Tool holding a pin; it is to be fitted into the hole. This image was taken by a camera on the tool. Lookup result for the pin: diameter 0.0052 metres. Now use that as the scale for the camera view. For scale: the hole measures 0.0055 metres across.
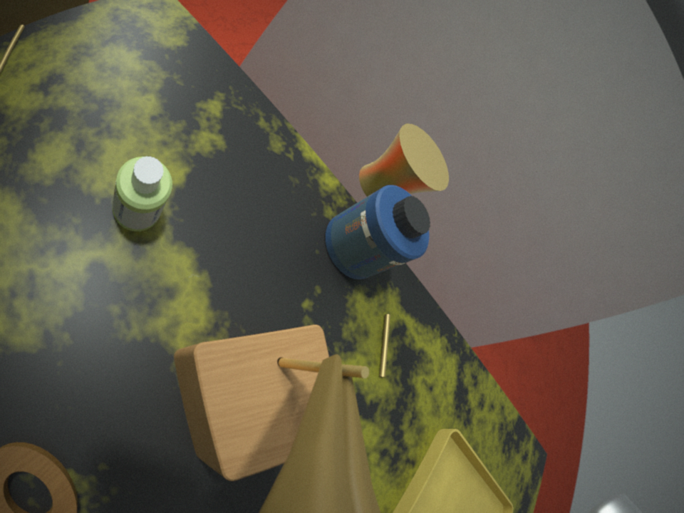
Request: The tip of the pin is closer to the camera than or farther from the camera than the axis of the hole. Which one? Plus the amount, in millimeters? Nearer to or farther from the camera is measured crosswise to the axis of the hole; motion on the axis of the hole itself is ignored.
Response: closer, 0.4 mm
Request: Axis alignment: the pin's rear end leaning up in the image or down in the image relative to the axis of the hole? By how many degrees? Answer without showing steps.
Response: down, 8 degrees
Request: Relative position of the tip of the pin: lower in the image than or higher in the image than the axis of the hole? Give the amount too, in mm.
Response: lower, 0.4 mm
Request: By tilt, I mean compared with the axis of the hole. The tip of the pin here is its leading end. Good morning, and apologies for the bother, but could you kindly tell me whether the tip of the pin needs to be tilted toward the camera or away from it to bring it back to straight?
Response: Away
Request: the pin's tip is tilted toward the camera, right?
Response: yes
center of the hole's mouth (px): (281, 362)
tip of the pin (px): (282, 362)
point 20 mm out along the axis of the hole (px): (300, 360)
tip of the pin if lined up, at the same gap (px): (283, 361)
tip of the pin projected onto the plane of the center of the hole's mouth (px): (280, 362)
